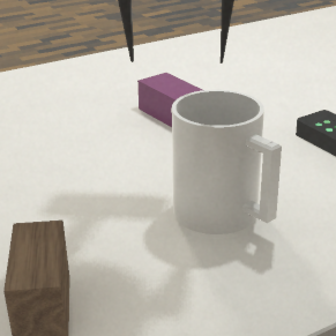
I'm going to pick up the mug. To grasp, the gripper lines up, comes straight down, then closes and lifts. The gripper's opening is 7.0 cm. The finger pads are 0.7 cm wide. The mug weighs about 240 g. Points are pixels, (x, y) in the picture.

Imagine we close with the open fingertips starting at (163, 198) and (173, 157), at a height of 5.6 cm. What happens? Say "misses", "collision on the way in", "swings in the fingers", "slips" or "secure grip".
collision on the way in
